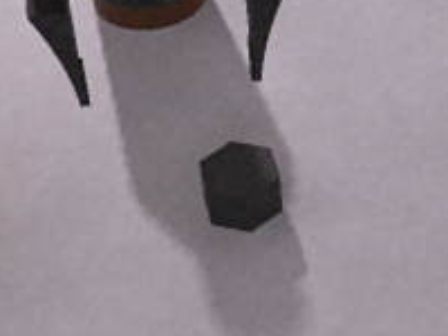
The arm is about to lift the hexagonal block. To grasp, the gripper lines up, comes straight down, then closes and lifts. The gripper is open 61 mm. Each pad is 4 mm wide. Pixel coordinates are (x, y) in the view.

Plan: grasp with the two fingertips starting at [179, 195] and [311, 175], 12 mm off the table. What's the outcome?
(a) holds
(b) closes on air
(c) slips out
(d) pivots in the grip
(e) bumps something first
a
